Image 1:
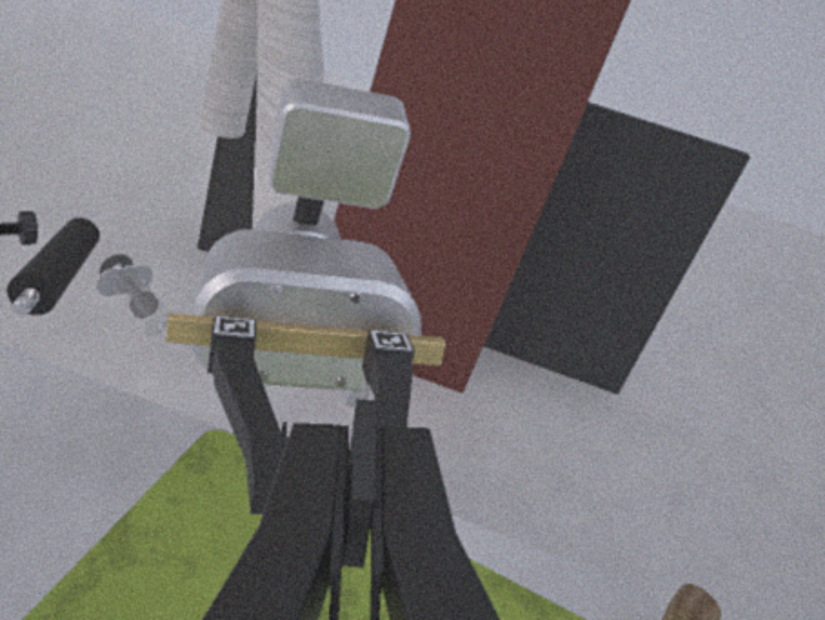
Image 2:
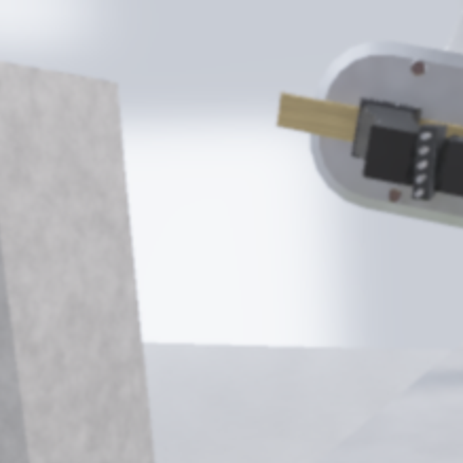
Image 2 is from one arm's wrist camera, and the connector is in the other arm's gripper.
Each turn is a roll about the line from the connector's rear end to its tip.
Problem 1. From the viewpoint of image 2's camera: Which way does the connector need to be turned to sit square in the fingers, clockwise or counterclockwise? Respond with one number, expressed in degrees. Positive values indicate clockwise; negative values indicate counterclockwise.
5
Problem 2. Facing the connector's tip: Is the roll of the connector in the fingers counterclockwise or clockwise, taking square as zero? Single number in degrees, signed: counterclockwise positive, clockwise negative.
5
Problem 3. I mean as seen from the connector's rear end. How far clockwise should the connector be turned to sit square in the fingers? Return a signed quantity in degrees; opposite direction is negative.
-5
